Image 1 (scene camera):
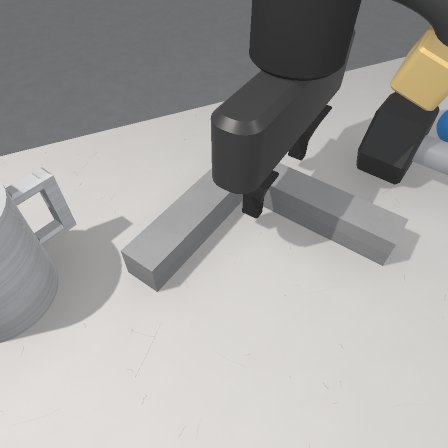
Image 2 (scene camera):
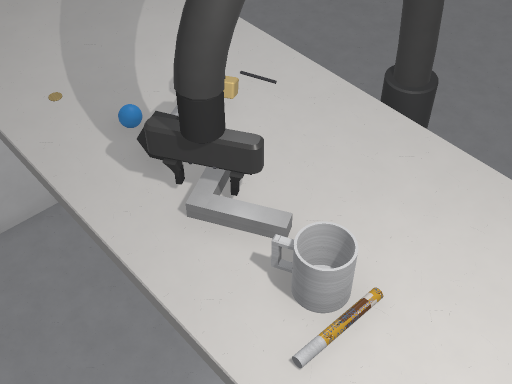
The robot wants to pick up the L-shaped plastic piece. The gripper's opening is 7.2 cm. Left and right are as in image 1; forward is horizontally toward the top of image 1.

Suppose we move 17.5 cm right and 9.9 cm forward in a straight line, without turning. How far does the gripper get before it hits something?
About 2.2 cm
